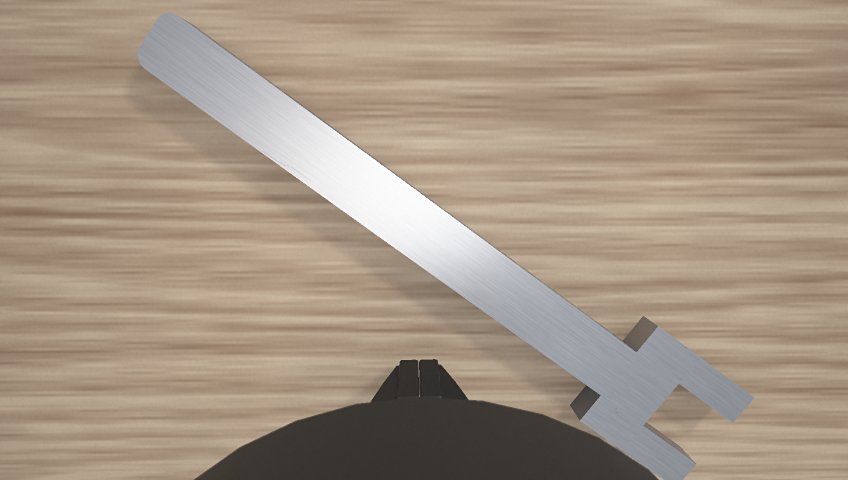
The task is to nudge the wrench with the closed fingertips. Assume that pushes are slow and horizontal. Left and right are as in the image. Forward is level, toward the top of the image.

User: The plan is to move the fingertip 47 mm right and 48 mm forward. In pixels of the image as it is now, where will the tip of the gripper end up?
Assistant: (576, 225)

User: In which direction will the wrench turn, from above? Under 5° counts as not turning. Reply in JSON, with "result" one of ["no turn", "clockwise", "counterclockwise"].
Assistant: {"result": "counterclockwise"}
